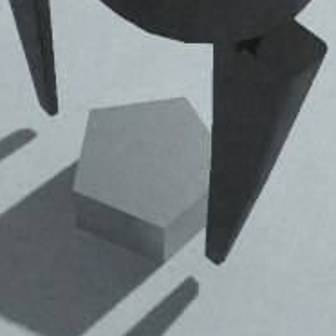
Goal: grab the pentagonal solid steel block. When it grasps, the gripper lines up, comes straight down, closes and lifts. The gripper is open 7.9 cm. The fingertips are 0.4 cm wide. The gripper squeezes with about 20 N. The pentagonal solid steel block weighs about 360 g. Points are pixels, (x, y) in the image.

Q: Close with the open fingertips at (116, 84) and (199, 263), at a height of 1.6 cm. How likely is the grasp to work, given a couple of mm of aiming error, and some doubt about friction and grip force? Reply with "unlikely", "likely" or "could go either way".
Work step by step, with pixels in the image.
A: Way in: clear.
The fingers overlap it by 0.8 cm from their tips.
Width at the pads: 4.8 cm
Once gripped, the pads press on it about 20° from head-on.
Weight: about 360 g
Center of mass: (149, 176), 0.2 cm horizontally from the middle of where it's gripped
The pads can hold that.
Answer: likely
